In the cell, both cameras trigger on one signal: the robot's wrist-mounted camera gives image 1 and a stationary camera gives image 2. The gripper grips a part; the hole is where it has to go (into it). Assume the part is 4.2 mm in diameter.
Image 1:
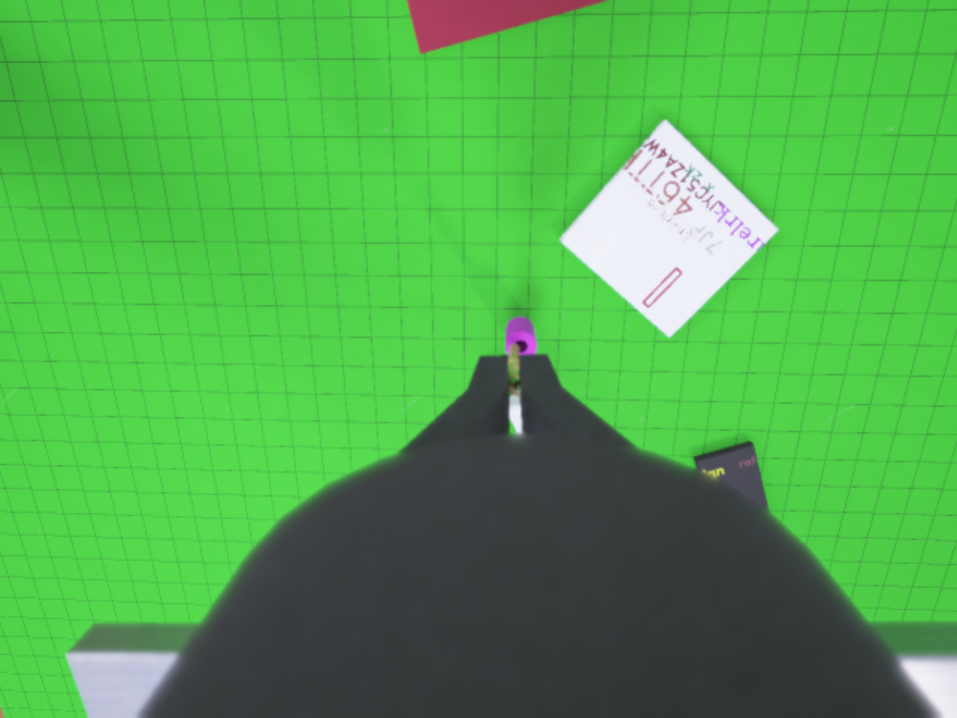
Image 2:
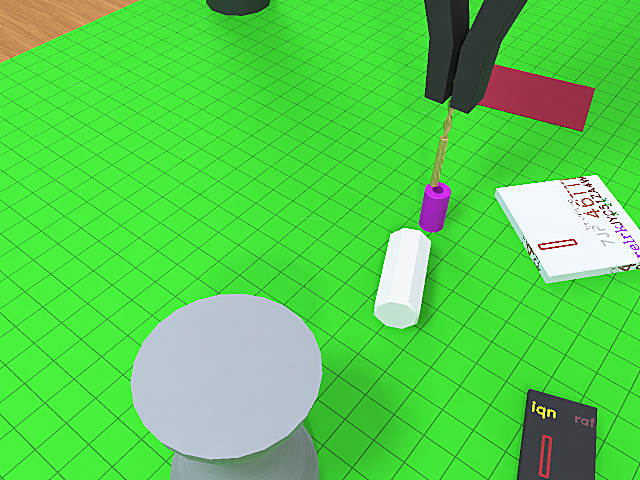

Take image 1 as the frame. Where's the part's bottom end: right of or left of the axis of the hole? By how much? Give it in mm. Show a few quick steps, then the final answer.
Leading end at [514, 348], hole at [521, 346]
Gap along the axis ≈ 1.6 mm
Pushed straight in, it lands at [514, 346]
Its miss has a component of 6.8 px left
Scale that way ≈ 2.45 px/mm
Offset = 6.8 / 2.45 = 2.8 mm
=> Left, 2.8 mm
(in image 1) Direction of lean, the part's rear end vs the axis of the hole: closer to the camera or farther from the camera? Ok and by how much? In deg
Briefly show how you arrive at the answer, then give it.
If it were straight, the part would be seen about 17° from end-on
It's seen about 12° from end-on
Its rear end leans 17 - 12 = 5° closer to the camera, so its leading end points farther from the camera
=> Closer, 5 degrees
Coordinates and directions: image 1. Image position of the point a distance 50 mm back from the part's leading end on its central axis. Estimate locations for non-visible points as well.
[514, 380]
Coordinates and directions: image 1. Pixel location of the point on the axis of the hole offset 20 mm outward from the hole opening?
[522, 362]
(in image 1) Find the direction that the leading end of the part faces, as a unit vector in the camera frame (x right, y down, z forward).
[0.06, -0.23, 0.97]
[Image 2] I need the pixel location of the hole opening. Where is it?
[438, 189]
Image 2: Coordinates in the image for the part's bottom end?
[433, 185]
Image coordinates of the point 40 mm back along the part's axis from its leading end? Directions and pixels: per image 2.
[449, 114]
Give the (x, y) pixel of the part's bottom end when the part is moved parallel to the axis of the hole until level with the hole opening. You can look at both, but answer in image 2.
[433, 187]
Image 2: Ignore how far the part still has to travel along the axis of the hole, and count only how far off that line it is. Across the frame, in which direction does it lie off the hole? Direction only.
left
